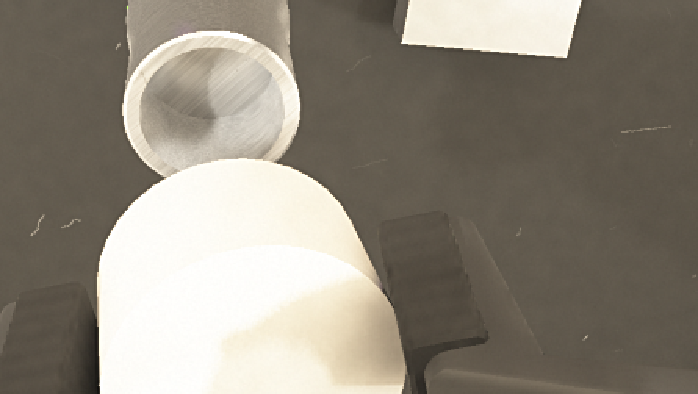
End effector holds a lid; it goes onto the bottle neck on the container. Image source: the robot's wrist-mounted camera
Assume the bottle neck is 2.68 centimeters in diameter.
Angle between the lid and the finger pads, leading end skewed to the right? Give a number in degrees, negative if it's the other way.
-9
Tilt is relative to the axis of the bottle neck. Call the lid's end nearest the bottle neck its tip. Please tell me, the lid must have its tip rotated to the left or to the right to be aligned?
To the right.
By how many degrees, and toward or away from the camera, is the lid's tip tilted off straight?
4 degrees, away from the camera.
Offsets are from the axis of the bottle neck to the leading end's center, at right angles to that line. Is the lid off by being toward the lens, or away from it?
Away from the lens, 6.0 mm.
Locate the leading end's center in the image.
[230, 277]
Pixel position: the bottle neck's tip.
[212, 113]
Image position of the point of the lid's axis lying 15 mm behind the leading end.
[249, 353]
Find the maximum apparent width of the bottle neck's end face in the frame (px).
170 px
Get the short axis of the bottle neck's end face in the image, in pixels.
150 px
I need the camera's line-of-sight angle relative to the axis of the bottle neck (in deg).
28°
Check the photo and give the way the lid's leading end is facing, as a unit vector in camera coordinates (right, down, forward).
[-0.16, -0.32, 0.94]
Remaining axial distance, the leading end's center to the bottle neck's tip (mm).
32.0 mm
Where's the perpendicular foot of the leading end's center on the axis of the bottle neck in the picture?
[217, 237]
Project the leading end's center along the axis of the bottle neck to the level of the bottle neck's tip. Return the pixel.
[223, 148]
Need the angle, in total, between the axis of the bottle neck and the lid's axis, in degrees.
7°
